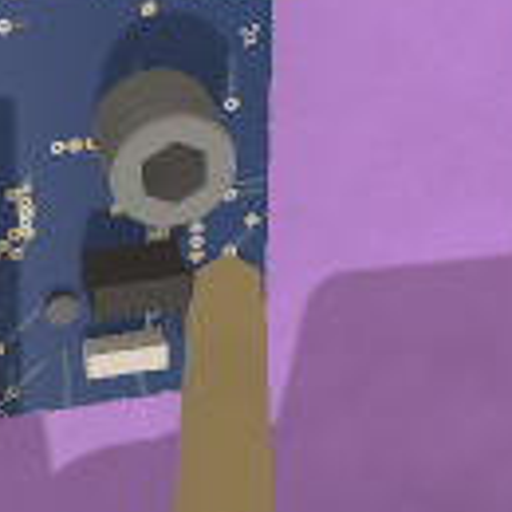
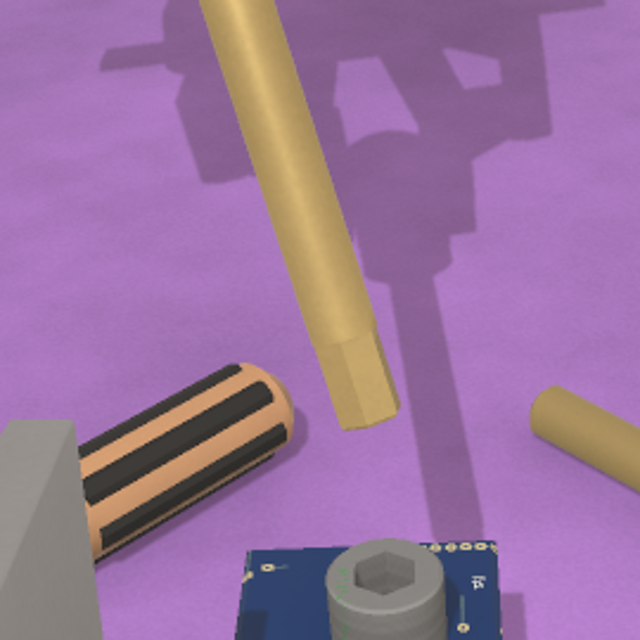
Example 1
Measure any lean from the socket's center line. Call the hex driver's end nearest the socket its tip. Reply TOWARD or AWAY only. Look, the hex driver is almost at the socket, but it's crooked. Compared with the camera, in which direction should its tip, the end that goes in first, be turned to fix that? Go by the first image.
TOWARD
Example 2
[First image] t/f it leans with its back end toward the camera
true
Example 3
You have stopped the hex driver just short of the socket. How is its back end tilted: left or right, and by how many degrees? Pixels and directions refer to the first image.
Left, 7°
